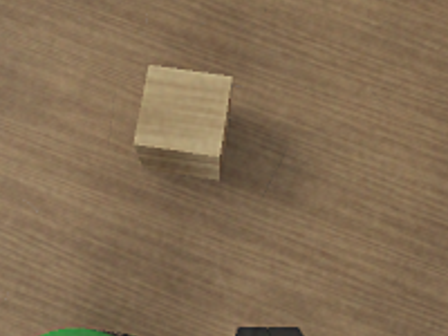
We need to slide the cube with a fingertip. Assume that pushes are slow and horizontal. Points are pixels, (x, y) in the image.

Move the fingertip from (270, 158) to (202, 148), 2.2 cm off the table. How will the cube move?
It slides, and turns clockwise by about 25° (seen from above).
